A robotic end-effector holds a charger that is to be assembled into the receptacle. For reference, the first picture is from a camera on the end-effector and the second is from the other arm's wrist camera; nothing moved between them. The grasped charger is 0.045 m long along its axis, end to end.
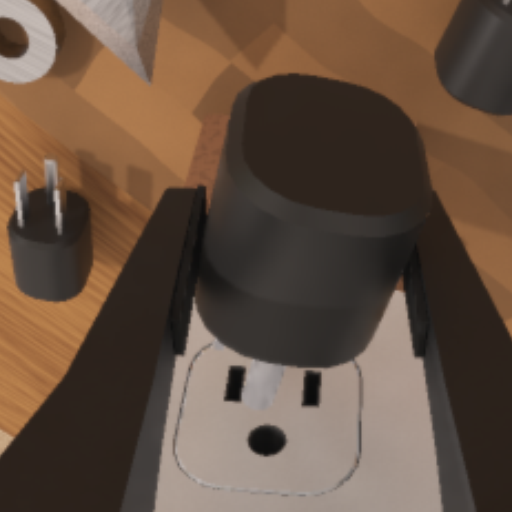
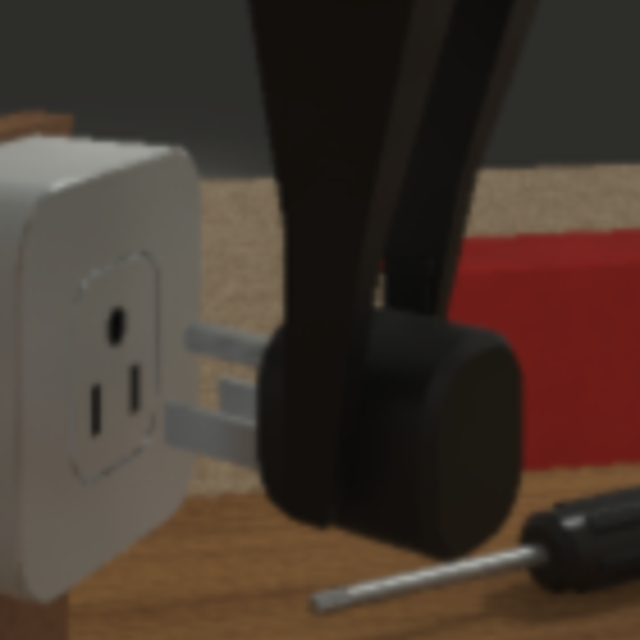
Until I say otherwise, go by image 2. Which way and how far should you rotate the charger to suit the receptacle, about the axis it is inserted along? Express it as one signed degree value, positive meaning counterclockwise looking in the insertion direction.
-4°

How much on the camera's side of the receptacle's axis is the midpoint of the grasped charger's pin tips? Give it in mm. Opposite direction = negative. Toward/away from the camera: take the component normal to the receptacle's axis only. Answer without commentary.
-1

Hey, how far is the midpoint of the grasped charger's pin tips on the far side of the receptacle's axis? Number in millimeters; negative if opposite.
1
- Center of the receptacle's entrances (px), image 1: (270,410)
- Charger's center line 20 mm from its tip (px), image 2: (310,405)

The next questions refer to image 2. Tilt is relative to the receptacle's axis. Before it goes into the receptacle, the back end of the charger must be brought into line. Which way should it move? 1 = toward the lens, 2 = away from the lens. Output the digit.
2

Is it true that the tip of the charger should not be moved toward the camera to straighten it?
No
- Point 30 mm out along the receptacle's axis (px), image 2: (311,398)

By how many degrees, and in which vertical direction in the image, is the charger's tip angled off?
4° up
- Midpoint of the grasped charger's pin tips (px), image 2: (192,374)
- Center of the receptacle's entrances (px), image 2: (116,365)
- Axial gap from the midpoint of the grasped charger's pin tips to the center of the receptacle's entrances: 11 mm
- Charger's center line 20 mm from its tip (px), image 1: (286,283)
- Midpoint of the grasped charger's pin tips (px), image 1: (258,368)
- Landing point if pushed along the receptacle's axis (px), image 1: (261,410)
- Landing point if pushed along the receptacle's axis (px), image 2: (121,362)
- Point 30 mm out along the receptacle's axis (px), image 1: (264,286)
